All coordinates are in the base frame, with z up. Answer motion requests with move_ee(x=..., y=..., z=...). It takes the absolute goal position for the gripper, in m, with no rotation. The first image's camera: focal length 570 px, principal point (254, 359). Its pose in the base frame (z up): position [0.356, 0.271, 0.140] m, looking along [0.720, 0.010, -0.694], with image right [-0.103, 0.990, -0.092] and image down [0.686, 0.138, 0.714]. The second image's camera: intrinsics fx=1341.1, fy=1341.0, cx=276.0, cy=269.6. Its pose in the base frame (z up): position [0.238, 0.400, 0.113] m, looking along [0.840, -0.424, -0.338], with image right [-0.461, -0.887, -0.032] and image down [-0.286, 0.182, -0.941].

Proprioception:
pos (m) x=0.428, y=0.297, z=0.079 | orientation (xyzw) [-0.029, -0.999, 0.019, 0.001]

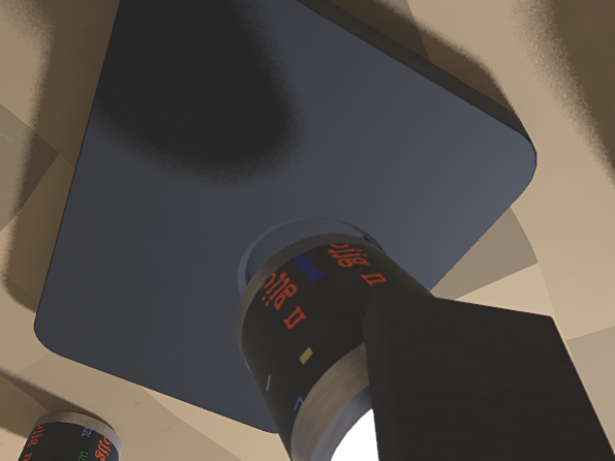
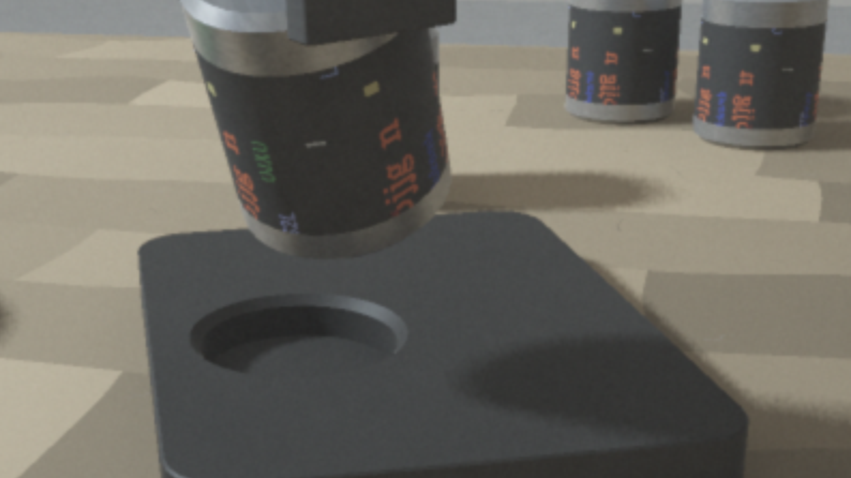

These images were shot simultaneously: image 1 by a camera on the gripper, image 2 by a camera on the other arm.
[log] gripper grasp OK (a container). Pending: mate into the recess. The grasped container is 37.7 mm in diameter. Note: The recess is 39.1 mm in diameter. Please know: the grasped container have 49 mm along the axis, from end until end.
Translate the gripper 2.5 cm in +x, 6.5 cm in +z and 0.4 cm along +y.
move_ee(x=0.453, y=0.301, z=0.144)
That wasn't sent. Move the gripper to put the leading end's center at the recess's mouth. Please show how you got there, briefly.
Now at x=0.428, y=0.297, z=0.079
Move by x=0.017, y=0.002, z=-0.032
x: 0.428 + 0.017 = 0.445
y: 0.297 + 0.002 = 0.299
z: 0.079 - 0.032 = 0.047
Answer: move_ee(x=0.445, y=0.299, z=0.047)
